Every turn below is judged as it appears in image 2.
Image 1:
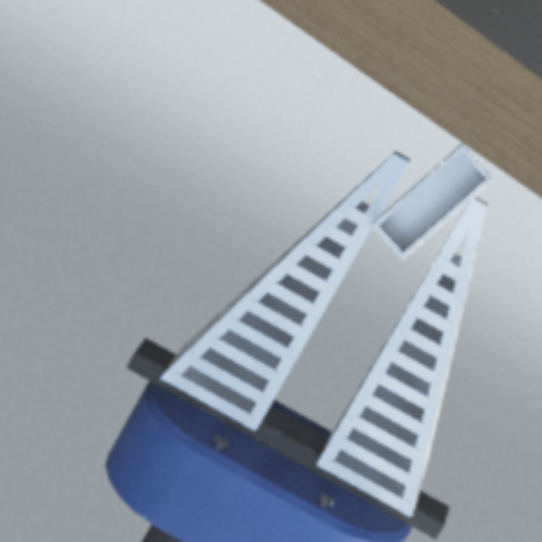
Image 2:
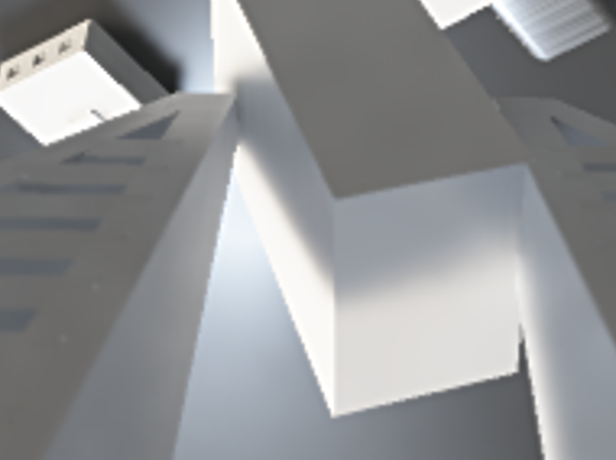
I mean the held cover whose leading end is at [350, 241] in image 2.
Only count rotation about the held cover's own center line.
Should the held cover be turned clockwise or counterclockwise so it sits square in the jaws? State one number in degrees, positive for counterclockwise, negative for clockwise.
-19
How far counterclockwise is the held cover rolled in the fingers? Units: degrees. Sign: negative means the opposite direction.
19
